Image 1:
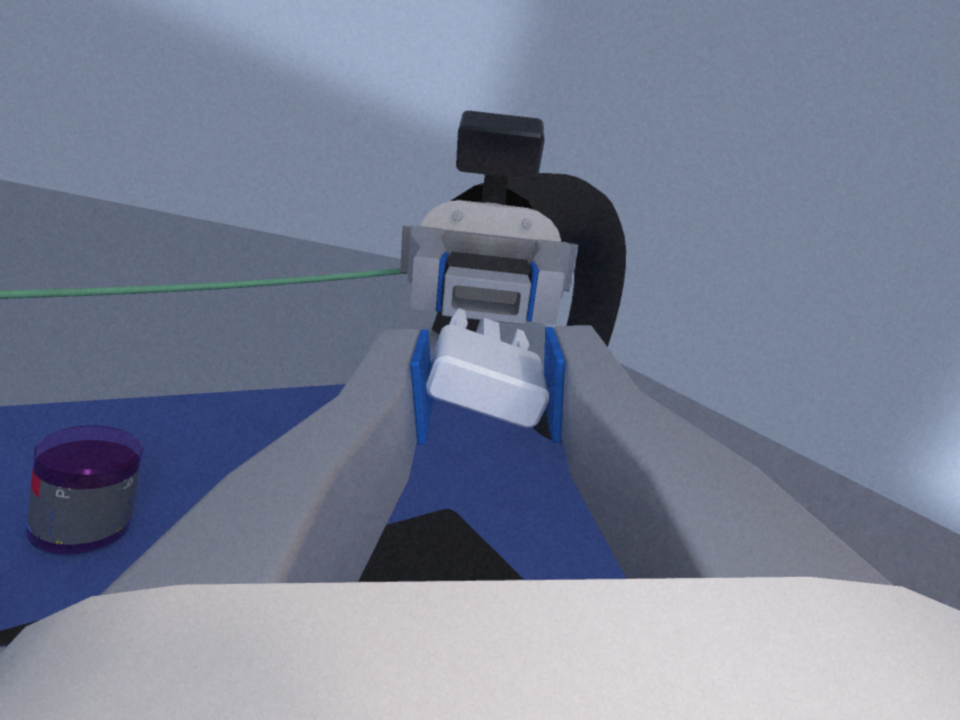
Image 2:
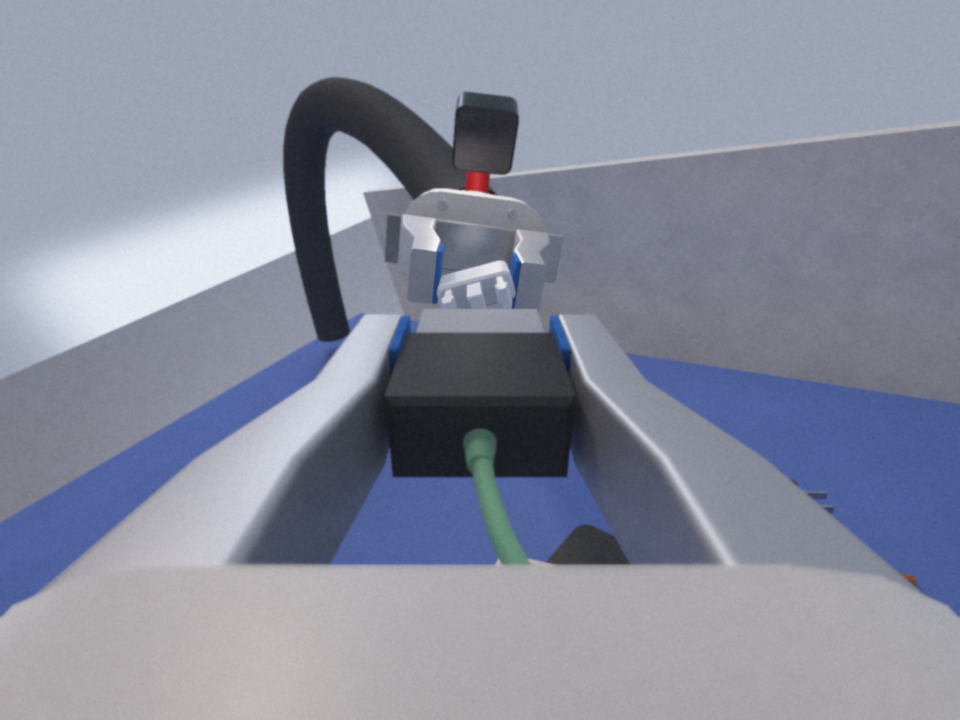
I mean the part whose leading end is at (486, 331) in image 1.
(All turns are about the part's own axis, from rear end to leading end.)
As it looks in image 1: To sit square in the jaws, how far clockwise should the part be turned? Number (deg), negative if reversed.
-22

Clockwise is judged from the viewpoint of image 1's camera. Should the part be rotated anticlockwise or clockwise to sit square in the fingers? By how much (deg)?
22° anticlockwise

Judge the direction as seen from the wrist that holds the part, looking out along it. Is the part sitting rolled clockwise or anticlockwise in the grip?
Clockwise

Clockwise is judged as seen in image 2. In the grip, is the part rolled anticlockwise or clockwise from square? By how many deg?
22° anticlockwise
